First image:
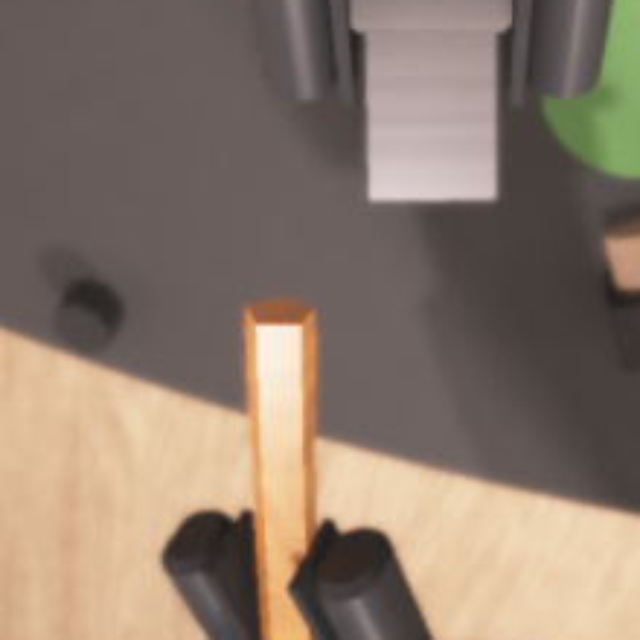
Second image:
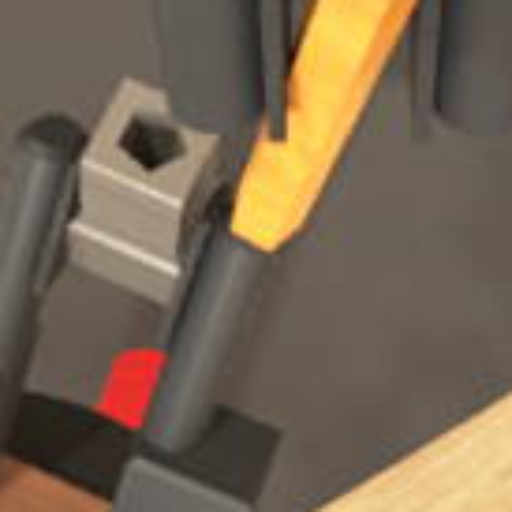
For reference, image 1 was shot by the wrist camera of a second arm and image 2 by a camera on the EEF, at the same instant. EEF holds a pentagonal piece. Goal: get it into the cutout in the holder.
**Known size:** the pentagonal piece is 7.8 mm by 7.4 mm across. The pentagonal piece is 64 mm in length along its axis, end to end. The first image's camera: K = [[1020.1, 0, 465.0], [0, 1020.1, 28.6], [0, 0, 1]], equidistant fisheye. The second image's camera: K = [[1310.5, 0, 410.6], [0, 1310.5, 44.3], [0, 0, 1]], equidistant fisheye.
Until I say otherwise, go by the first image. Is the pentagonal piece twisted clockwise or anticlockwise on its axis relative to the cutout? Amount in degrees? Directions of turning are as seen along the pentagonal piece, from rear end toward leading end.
Anticlockwise, 12 degrees

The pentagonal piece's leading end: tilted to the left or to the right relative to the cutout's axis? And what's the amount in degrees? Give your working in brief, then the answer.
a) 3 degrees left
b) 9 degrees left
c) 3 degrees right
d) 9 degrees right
Leading end at (279, 310)
30 mm back along its center line: (285, 524)
If it were straight, that would be at (297, 525)
The difference has a component of 12.2 px to the left
At about 8.07 px/mm, that's 12.2 / 8.07 = 1.5 mm
Its rear end leans asin(1.5 / 30) = 3° that way, so its leading end points to the right
Answer: c

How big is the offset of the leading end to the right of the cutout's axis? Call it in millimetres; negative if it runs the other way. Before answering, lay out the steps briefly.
Leading end at (279, 310), cutout at (432, 183)
Gap along the axis ≈ 12.1 mm
Pushed straight in, it lands at (273, 208)
Its miss has a component of 160.1 px to the left
Scale that way ≈ 8.97 px/mm
Offset = 160.1 / 8.97 = 17.8 mm
Answer: -17.8

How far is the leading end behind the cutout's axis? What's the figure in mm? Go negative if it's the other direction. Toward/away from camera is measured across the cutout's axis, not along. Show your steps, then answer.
The first image: leading end at (279, 310), cutout at (432, 183)
The second image: leading end at (264, 217), cutout at (153, 138)
Let g be the gap along the axis, d the offset away from the first image's camera, and s the offset to the right in the first image
s ≈ -17.8 mm
In the first image it looks 14.2 mm out along the axis: 0.95 g - 0.3 d - 0.02 s = 14.2
In the second image it looks -7.7 mm out along the axis: 0.43 g + 0.82 d + 0.38 s = -7.7
Solving: g = 12.2 mm, d = -7.5 mm
Answer: -7.5
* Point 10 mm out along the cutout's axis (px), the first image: (433, 263)
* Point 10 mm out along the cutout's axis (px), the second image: (156, 101)
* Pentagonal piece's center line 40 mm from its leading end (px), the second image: (339, 46)
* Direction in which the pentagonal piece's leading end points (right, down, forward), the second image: [-0.26, 0.48, 0.84]
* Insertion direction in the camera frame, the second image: [-0.21, 0.49, 0.84]
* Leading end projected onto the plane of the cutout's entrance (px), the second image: (253, 255)

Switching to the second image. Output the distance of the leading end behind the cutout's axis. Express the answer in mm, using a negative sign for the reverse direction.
-12.9
